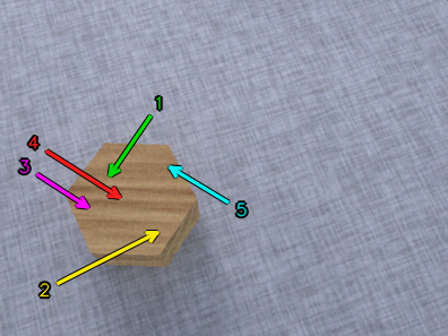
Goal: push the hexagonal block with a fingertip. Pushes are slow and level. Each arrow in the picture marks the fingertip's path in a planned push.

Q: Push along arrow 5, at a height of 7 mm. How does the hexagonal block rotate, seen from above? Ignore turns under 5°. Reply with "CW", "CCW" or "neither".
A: CCW
